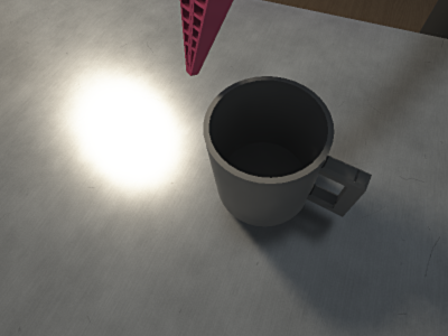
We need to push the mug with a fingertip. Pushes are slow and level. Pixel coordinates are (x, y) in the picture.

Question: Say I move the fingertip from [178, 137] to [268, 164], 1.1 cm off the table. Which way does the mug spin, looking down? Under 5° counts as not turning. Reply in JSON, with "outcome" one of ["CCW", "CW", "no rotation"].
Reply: {"outcome": "CW"}
